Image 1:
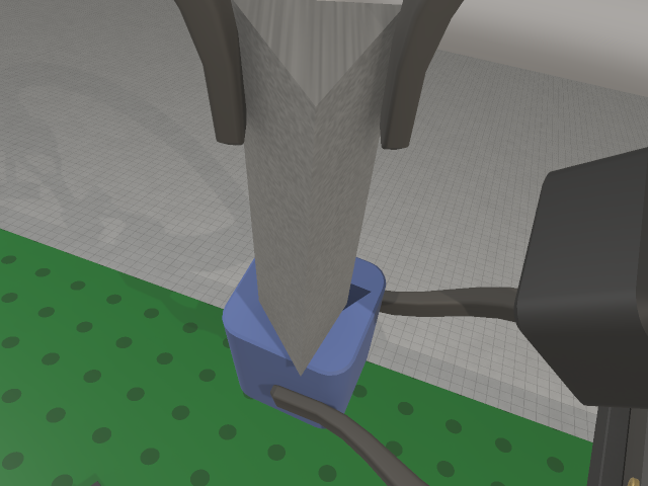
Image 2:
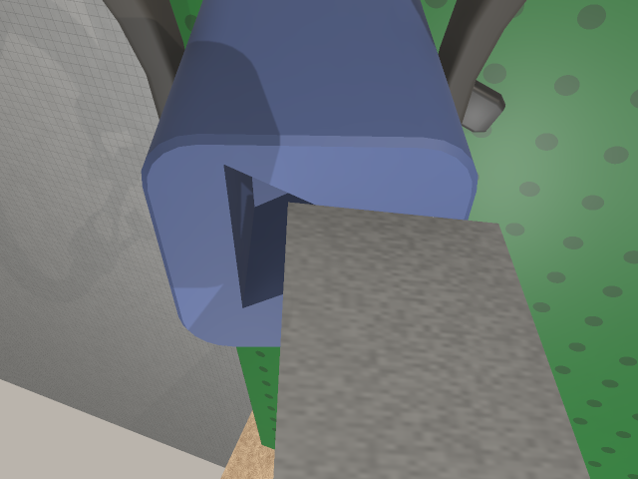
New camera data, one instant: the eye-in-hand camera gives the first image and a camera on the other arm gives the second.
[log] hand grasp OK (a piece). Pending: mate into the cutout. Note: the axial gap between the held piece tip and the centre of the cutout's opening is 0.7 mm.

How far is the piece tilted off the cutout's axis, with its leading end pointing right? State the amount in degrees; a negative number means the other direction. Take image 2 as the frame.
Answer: 0

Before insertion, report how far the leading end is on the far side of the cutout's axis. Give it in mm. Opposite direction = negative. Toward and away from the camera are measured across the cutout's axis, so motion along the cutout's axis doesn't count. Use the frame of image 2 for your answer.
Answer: +1.6

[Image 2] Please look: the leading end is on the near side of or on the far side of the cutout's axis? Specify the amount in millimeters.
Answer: Far side, 1.6 mm

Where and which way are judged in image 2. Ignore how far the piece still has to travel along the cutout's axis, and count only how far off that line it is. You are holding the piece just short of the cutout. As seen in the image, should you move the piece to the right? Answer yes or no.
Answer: No

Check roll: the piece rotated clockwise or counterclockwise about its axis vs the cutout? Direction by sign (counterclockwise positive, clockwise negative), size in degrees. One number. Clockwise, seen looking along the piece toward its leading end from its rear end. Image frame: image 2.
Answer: +23

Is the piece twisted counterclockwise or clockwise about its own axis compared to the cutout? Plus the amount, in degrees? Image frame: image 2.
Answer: Counterclockwise, 23°
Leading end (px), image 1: (302, 325)
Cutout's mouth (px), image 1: (320, 295)
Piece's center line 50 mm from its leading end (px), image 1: (306, 234)
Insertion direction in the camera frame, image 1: [-0.03, 0.57, 0.82]
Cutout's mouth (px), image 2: (294, 246)
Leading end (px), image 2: (381, 255)
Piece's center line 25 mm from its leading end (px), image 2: (403, 430)
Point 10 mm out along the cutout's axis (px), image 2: (291, 306)
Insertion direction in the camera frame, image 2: [0.00, -0.71, 0.71]
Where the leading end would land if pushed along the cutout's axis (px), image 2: (381, 251)
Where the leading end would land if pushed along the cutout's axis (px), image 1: (302, 326)

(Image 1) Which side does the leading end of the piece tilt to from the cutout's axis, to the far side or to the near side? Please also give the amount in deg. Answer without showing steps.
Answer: Far side, 1°
